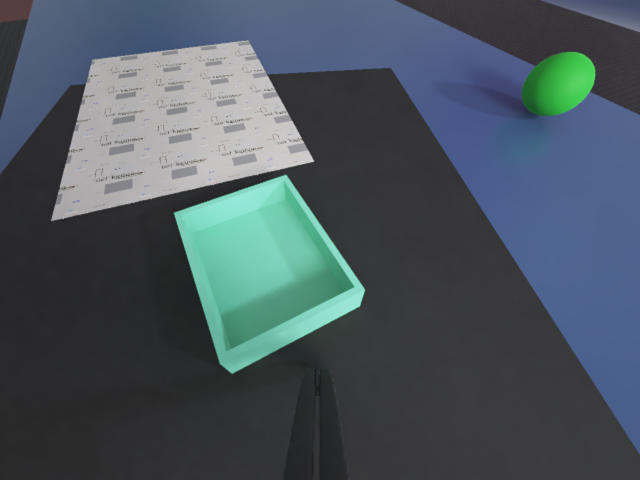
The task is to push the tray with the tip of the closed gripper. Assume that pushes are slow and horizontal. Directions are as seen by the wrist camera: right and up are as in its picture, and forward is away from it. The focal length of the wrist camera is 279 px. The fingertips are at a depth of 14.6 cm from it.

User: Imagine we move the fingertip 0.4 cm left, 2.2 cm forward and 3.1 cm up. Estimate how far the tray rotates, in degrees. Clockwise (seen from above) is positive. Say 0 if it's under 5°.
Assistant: -7

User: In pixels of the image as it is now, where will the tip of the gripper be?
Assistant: (311, 303)

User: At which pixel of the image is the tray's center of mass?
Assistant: (264, 261)
